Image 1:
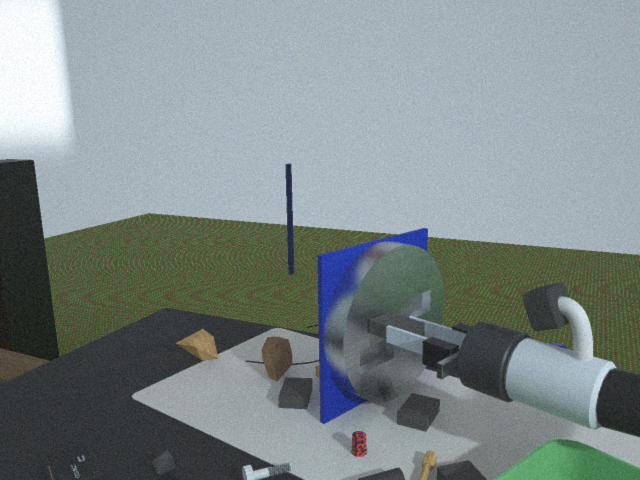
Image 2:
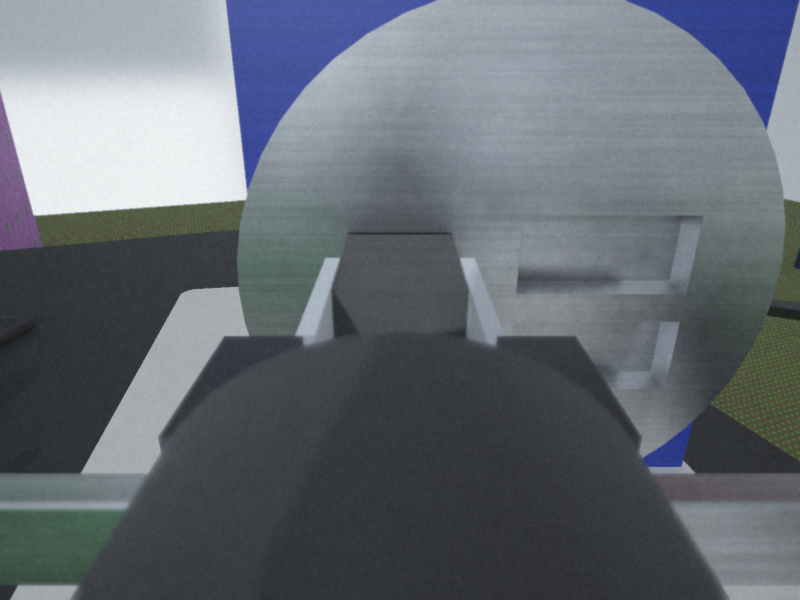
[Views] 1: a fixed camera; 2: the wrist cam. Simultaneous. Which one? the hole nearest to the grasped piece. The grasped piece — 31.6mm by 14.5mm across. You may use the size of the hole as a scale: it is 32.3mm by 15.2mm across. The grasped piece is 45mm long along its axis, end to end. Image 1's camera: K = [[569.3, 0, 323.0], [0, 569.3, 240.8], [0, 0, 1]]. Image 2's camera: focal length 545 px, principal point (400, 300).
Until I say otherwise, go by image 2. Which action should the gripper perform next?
It's lined up and straight, so push it straight in.
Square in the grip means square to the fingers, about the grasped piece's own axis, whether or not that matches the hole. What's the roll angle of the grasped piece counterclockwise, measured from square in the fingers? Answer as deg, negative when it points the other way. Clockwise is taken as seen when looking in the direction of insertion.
0
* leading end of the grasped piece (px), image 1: (379, 322)
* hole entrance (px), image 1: (377, 322)
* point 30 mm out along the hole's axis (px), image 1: (401, 329)
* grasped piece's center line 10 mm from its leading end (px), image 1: (386, 324)
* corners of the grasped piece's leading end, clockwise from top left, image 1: (369, 319), (389, 311), (388, 324), (369, 333)
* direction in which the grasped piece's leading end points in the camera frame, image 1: [-0.70, -0.15, 0.70]
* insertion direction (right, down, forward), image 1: [-0.70, -0.15, 0.70]
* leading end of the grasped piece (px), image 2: (399, 257)
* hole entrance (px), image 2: (400, 255)
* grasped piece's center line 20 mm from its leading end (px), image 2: (399, 280)
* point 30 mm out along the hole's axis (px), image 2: (400, 292)
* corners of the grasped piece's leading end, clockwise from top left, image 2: (348, 234), (451, 234), (449, 278), (349, 278)
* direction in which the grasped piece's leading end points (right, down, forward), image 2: [0.00, -0.39, 0.92]
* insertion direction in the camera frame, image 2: [0.00, -0.39, 0.92]
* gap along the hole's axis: 2 mm
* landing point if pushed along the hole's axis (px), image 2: (399, 255)
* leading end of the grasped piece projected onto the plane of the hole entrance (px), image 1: (377, 321)
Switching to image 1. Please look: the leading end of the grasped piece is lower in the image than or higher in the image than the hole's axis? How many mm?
0 mm
